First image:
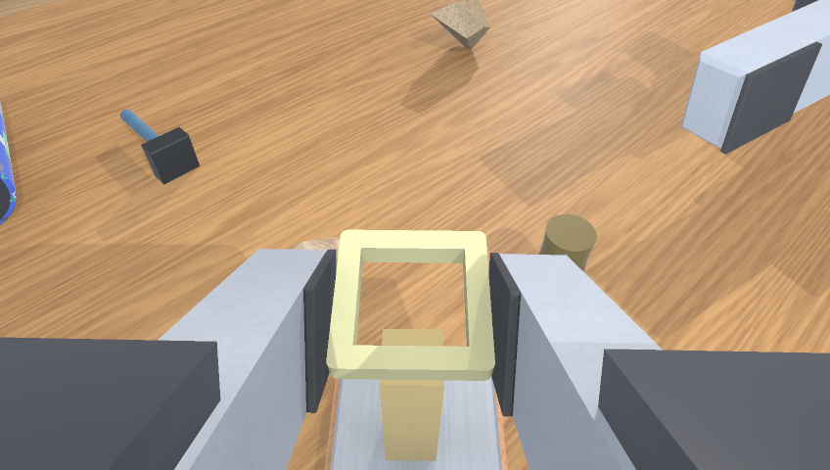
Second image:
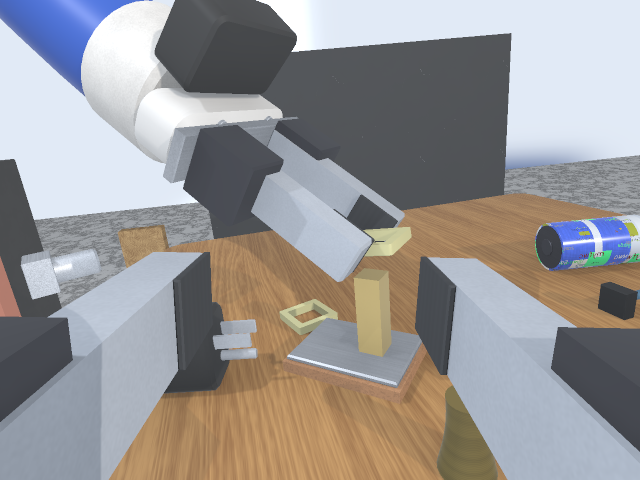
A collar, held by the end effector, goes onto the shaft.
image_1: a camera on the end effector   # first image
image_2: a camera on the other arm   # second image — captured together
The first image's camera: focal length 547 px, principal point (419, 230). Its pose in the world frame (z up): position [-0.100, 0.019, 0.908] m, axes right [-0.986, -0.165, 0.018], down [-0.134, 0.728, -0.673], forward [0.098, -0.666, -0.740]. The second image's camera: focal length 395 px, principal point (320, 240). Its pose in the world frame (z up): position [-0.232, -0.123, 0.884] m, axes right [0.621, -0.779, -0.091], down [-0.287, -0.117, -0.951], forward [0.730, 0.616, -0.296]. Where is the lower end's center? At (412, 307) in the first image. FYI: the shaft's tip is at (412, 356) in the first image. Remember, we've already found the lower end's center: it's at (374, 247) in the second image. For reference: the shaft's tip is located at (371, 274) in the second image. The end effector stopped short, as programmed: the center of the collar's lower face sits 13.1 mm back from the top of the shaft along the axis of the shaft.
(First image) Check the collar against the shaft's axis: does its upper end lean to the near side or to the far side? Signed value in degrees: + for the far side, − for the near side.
-7

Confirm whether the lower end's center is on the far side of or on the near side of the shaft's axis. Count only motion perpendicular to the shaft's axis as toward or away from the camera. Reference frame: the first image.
far side

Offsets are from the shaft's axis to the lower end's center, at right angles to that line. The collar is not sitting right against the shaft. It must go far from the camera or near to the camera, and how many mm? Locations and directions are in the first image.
Near to the camera, by 2 mm.

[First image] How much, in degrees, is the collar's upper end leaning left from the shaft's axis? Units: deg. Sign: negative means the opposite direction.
+1
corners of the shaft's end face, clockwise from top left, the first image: (382, 328), (443, 329), (444, 385), (379, 384)
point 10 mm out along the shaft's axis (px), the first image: (412, 327)
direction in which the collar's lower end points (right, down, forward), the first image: [0.00, 0.58, 0.82]
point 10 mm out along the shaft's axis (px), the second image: (370, 253)
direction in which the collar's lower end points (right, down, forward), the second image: [0.19, 0.96, 0.22]
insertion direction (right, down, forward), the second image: [0.09, 0.95, 0.30]
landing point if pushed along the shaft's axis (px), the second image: (375, 274)
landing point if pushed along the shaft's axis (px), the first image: (411, 346)

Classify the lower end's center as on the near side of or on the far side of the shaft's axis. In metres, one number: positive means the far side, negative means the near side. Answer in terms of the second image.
-0.001

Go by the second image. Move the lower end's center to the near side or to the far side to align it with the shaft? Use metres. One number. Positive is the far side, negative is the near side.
+0.001
